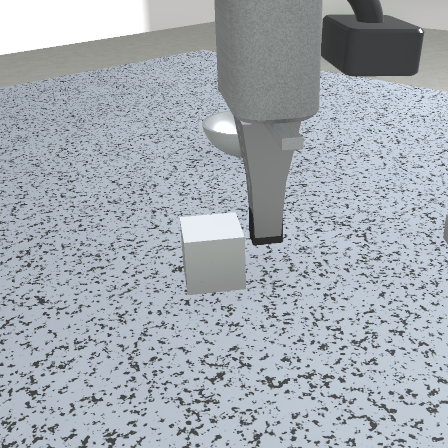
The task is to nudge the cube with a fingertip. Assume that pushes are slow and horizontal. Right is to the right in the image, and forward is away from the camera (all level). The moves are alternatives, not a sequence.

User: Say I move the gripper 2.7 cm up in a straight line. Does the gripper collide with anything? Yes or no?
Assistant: No

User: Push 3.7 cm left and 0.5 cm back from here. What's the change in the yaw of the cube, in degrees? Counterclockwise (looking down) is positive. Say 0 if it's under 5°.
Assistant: 47

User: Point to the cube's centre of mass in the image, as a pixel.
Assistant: [212, 252]
